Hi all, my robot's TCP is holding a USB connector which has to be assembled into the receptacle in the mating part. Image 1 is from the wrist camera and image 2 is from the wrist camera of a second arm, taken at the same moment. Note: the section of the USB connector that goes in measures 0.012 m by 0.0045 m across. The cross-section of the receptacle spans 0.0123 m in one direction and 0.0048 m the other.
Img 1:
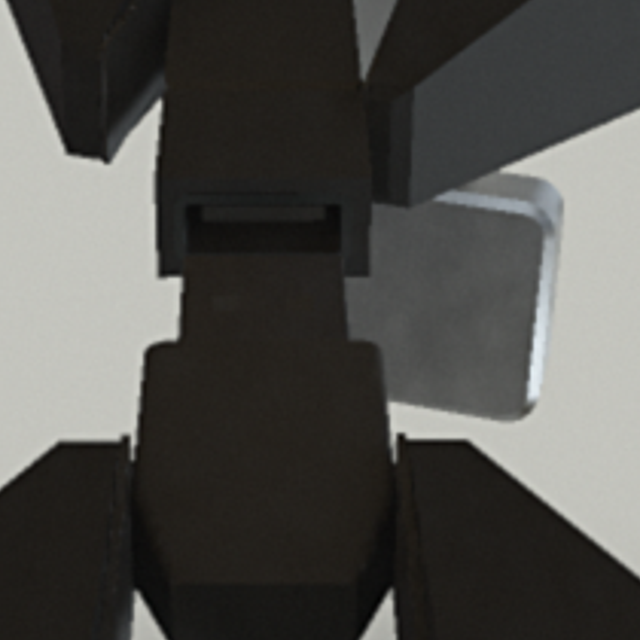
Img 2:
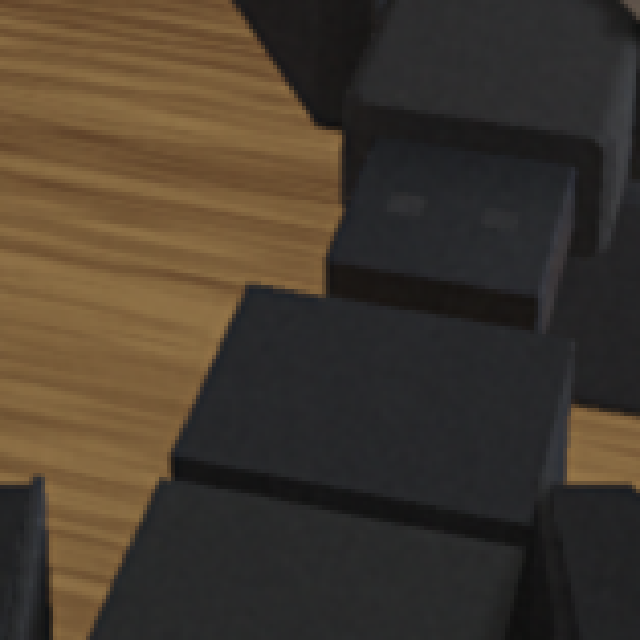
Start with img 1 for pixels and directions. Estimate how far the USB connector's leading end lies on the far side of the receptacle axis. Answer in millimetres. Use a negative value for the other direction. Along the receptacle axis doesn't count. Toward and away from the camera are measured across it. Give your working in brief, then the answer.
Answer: Tip at (263, 278), receptacle at (263, 228)
Gap along the axis ≈ 6.1 mm
Pushed straight in, it lands at (263, 228)
Its miss has a component of 0.0 px closer to the camera
Scale that way ≈ 10.54 px/mm
Offset = 0.0 / 10.54 = 0.0 mm
Answer: 0.0
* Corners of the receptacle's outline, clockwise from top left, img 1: (184, 203), (342, 203), (341, 253), (185, 254)
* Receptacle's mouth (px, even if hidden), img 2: (406, 383)
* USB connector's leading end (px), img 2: (430, 309)
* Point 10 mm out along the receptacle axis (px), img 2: (445, 265)
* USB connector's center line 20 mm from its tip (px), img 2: (497, 106)
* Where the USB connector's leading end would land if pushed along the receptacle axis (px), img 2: (406, 383)
